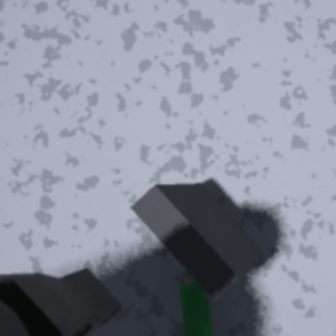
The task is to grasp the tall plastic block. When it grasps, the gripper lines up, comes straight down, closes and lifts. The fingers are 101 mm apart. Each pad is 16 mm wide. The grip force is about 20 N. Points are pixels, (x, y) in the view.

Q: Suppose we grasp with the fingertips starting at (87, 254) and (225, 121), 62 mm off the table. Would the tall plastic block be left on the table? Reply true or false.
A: false
